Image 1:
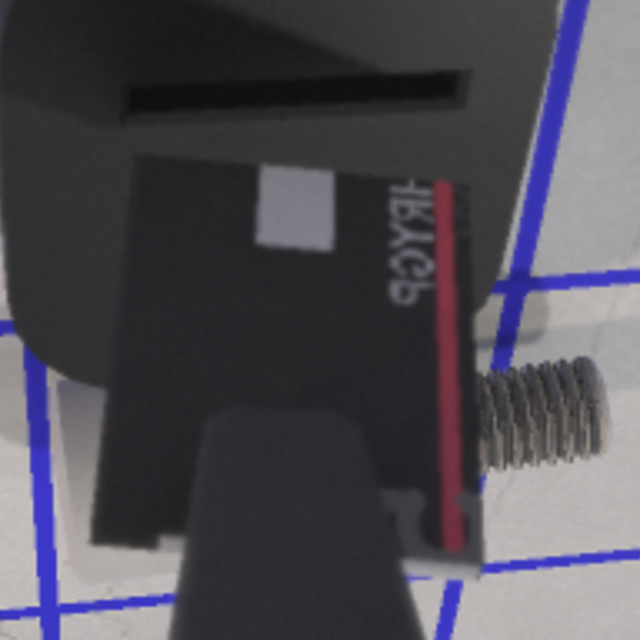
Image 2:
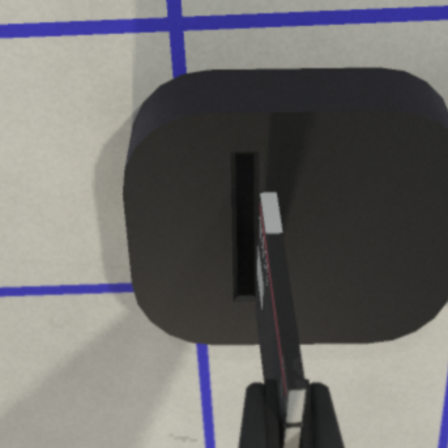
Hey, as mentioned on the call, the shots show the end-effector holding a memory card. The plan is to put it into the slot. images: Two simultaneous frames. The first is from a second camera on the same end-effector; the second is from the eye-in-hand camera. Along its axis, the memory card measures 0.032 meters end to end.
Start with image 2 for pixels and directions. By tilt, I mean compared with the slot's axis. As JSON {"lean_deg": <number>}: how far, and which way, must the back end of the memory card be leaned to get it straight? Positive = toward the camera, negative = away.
{"lean_deg": 11.3}
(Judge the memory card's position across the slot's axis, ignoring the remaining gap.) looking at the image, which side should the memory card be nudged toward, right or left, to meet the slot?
left
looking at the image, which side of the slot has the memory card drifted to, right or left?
right
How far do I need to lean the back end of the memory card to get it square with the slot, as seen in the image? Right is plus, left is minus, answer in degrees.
-3.9°
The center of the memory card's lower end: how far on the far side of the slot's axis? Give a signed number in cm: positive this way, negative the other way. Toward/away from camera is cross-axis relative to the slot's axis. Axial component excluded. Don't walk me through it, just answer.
0.1
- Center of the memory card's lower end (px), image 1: (300, 177)
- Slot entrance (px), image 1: (296, 98)
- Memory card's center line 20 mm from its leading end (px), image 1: (291, 399)
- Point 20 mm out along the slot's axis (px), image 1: (349, 294)
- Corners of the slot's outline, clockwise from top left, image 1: (130, 92), (463, 76), (457, 103), (129, 120)
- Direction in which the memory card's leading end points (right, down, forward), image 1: [0.07, -0.76, 0.64]
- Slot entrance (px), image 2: (245, 231)
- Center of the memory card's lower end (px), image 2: (265, 255)
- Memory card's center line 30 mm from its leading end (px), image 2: (289, 435)
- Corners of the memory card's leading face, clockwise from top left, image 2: (260, 192), (276, 191), (269, 311), (255, 312)
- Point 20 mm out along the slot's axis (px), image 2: (246, 317)
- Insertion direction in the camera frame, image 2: [0.00, -0.63, 0.78]
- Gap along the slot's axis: 0.6 cm
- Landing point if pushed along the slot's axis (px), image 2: (264, 233)
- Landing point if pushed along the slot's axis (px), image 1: (287, 126)
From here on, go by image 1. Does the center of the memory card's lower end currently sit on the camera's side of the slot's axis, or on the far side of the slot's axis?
Far side
